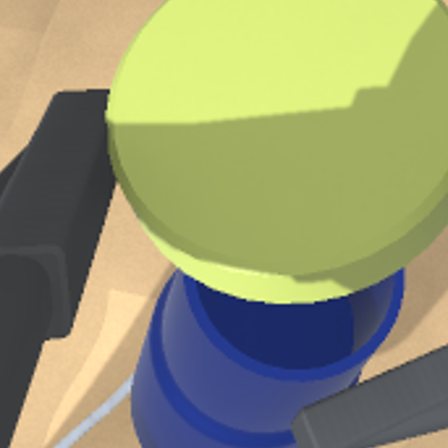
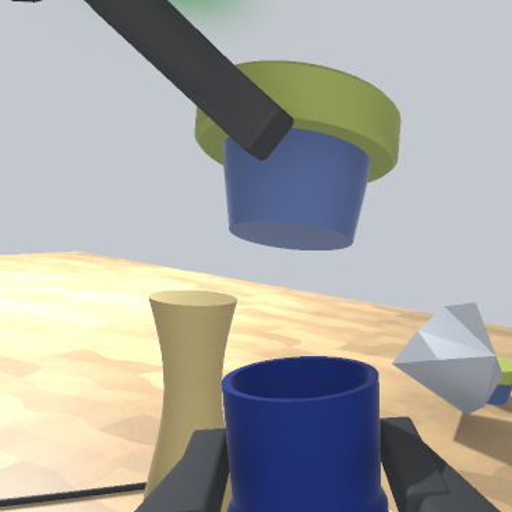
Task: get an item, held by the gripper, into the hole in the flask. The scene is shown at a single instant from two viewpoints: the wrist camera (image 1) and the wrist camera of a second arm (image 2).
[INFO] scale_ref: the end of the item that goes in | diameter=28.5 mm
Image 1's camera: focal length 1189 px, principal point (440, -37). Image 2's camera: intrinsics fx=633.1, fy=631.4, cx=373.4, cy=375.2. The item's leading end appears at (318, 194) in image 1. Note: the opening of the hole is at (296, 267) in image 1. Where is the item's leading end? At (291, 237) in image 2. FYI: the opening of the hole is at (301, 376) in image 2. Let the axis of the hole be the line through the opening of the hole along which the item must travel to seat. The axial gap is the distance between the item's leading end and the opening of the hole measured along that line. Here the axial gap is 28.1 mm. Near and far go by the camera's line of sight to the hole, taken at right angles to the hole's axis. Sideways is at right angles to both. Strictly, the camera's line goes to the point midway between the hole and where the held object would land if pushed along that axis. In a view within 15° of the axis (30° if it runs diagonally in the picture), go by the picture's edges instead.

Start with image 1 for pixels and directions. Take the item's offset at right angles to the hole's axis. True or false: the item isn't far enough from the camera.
True
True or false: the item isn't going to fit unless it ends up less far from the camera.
False
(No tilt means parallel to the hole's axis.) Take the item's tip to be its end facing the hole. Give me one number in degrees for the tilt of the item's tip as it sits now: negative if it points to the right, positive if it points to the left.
-17°
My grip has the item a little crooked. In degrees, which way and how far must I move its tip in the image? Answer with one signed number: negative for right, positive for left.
17°
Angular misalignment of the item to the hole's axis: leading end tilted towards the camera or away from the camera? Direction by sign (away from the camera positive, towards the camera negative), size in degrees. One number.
8
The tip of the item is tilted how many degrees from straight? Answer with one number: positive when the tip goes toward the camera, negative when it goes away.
-8°
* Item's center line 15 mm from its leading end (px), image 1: (304, 138)
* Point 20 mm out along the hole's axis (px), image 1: (327, 210)
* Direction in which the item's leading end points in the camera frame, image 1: [0.02, 0.58, 0.81]
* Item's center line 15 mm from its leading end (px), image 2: (297, 162)
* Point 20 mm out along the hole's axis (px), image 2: (295, 279)
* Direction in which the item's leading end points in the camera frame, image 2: [-0.07, 1.00, -0.01]
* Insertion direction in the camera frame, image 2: [0.02, 0.96, 0.29]
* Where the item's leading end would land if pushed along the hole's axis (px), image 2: (299, 371)
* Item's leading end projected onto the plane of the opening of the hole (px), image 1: (276, 277)
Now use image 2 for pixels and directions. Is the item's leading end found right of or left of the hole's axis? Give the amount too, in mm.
0.3 mm left
